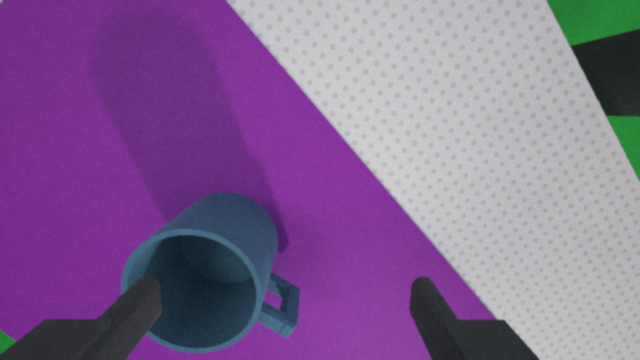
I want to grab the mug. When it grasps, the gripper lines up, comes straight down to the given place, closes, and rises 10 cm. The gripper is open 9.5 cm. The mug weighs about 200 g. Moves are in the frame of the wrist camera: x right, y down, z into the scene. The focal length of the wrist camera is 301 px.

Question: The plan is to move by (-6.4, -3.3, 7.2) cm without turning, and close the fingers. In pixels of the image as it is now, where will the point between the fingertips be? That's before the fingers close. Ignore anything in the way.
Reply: (196, 198)

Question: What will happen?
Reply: The fingers miss it, and close on air.

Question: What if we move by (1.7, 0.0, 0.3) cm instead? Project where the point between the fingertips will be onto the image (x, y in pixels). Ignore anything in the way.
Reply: (330, 294)

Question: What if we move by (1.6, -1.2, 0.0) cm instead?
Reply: (327, 264)

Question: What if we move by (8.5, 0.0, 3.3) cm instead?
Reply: (465, 270)

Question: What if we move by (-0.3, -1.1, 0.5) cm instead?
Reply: (279, 263)
